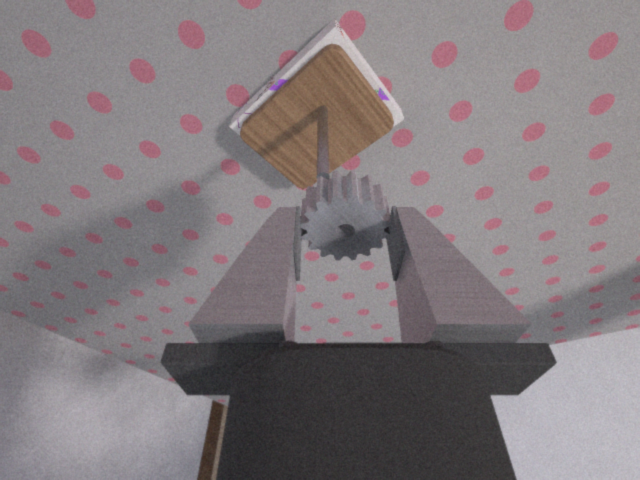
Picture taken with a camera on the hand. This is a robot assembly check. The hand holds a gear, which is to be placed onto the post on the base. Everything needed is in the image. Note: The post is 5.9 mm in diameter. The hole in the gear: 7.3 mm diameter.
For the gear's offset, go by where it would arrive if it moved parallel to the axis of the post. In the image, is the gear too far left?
No
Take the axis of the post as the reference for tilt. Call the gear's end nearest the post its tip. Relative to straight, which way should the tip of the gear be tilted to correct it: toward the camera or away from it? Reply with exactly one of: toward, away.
toward
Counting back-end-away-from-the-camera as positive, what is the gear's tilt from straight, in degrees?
-2 degrees
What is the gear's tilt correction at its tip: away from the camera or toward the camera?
The tip needs 2° toward the camera.
